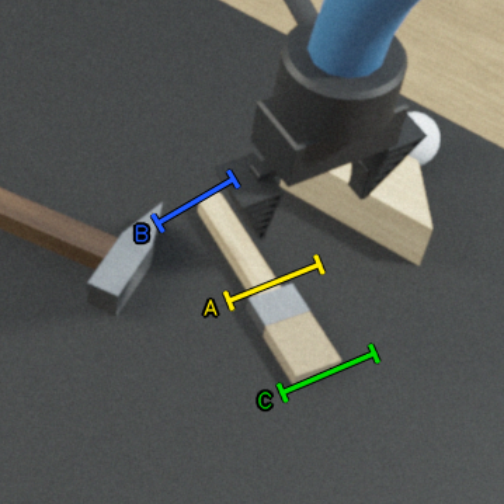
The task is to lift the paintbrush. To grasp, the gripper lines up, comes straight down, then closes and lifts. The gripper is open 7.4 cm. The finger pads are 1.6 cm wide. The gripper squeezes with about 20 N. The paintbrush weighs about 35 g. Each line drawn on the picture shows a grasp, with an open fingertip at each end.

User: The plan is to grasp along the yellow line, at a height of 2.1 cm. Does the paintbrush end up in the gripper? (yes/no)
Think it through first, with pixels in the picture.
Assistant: Open fingertips: (228, 300) and (319, 264)
Way in: clear.
Between the pads: nothing. They close 0.8 cm short of it.
Answer: no
